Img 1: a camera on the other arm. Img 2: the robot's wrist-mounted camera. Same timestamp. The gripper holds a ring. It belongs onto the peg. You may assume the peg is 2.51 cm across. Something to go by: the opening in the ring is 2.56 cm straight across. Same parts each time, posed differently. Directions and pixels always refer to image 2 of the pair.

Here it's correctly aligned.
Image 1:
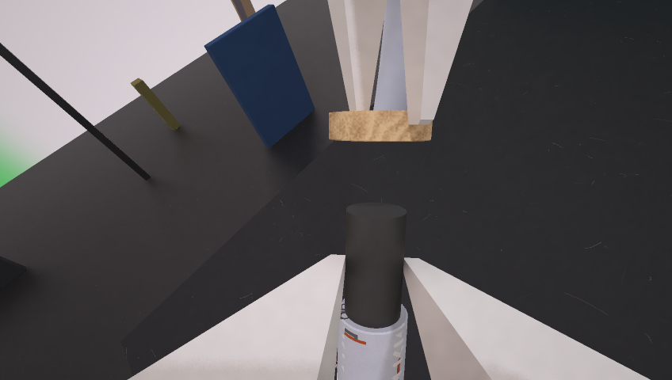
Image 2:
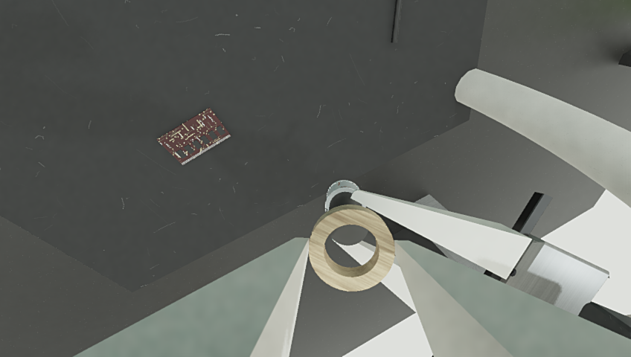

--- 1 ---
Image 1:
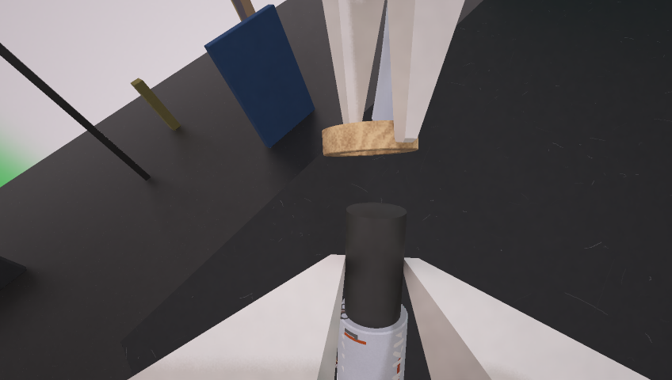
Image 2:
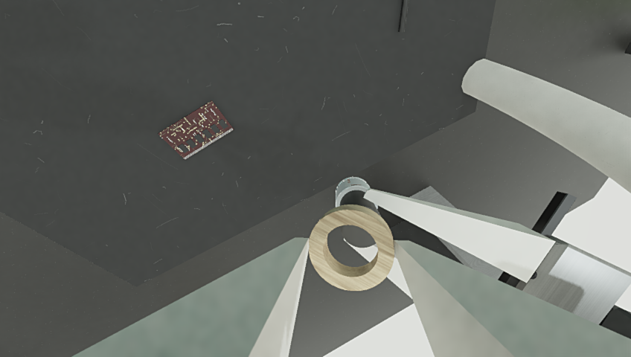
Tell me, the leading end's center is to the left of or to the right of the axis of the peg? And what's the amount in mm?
left, 6.9 mm

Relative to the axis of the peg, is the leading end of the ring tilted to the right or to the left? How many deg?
right, 9°
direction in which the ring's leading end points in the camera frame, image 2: [0.25, -0.16, 0.96]
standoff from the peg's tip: 23.2 mm
